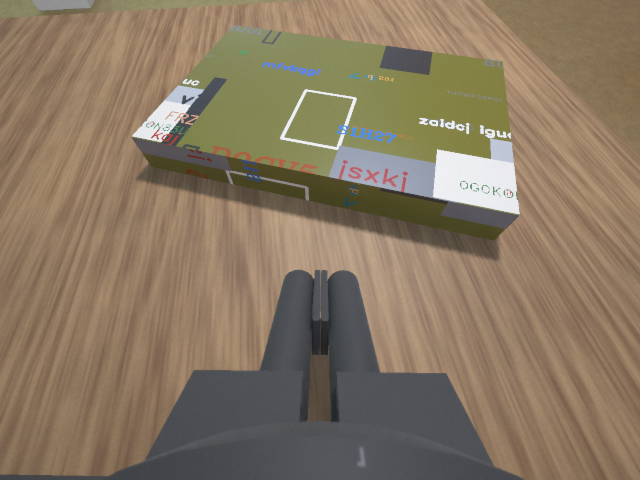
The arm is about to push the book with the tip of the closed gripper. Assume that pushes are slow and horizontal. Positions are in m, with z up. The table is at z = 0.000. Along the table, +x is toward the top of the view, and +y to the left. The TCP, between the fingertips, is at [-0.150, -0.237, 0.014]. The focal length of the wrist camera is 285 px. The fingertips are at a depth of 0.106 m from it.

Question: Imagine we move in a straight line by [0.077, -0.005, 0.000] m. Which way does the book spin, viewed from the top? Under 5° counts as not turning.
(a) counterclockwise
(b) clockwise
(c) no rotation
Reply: c
